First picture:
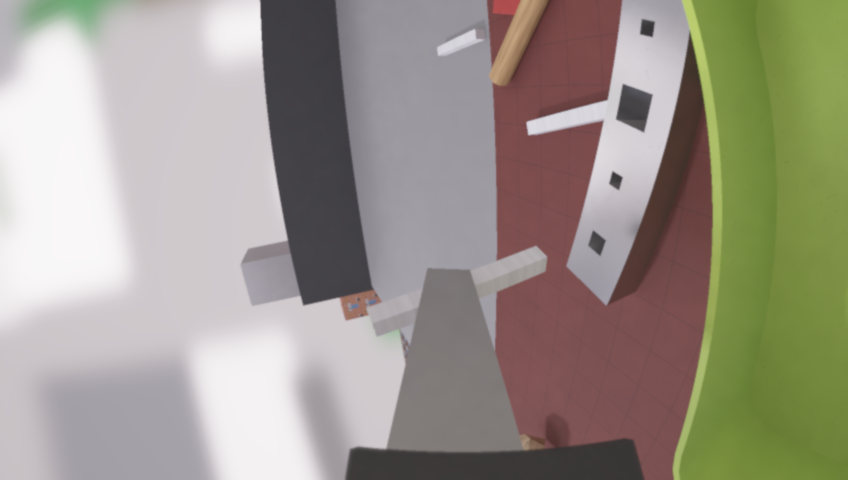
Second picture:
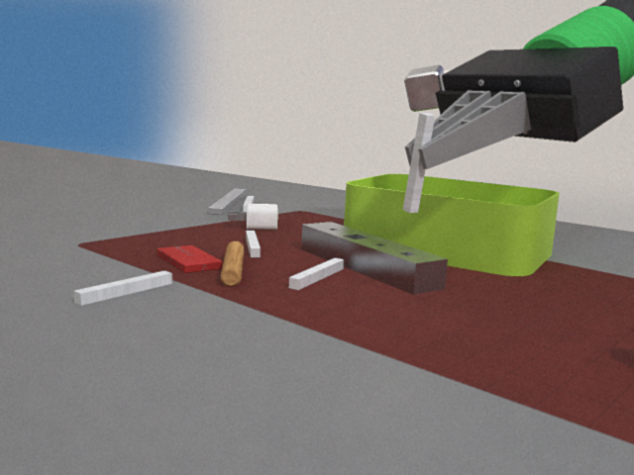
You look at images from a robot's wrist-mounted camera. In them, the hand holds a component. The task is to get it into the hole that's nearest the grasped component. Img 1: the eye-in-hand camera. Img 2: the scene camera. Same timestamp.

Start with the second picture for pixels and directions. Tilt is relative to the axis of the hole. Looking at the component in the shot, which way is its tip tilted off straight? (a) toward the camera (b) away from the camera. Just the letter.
b

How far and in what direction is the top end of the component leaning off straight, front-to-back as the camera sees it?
6° toward the camera

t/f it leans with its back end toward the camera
true

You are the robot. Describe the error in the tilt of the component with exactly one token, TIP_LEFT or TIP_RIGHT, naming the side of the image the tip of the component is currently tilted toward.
TIP_LEFT

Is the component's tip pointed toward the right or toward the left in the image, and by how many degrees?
Toward the left, 5°

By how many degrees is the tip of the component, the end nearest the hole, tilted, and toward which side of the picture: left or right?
5° to the left
